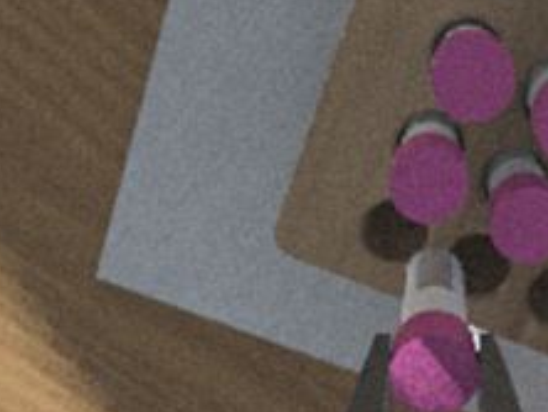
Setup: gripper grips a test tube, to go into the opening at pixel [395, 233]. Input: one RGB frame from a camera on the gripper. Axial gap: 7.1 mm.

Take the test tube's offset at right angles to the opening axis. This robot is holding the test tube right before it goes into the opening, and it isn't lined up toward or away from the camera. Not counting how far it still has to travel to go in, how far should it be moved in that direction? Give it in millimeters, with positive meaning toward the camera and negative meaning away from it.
+5.7 mm
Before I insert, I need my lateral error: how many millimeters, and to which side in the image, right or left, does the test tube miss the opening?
8.6 mm, right
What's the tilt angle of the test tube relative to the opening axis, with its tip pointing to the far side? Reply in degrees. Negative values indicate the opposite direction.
2
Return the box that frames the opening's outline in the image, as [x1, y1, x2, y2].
[362, 200, 428, 264]
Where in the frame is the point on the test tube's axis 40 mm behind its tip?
(434, 352)
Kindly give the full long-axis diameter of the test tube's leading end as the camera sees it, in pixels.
50 px
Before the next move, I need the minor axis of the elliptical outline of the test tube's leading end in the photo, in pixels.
48 px
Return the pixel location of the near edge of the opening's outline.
(397, 200)
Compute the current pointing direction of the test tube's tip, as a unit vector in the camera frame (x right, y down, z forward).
[0.00, -0.39, 0.92]
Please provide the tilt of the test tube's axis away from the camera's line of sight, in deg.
19°
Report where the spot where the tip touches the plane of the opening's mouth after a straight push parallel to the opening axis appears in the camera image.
(434, 262)
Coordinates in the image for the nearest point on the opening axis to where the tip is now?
(394, 244)
